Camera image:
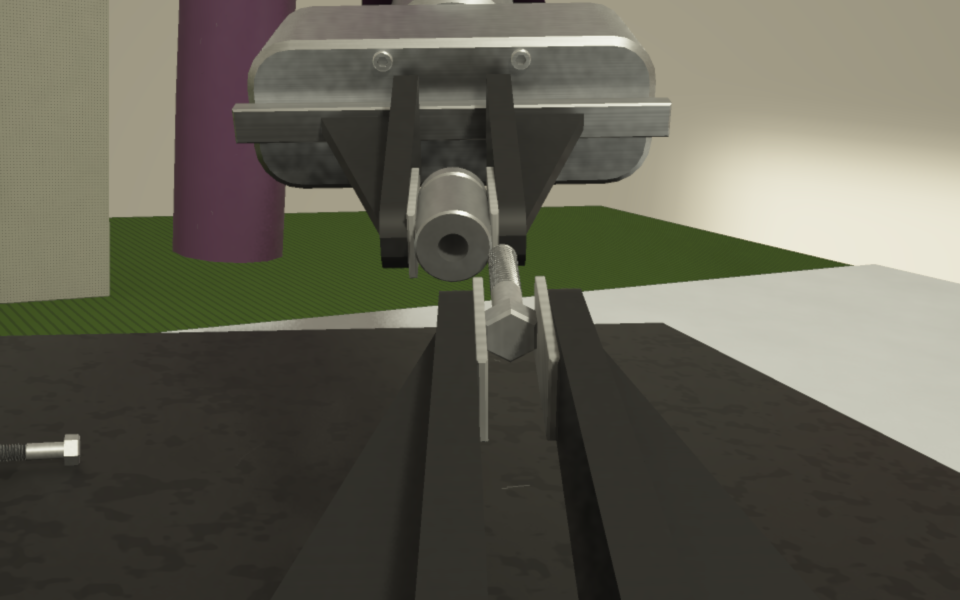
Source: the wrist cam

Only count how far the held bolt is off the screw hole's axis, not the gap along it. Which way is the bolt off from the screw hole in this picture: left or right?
right
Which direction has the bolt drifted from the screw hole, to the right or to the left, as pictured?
It has drifted to the right.
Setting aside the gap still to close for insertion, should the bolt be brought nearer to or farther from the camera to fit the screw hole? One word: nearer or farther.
nearer
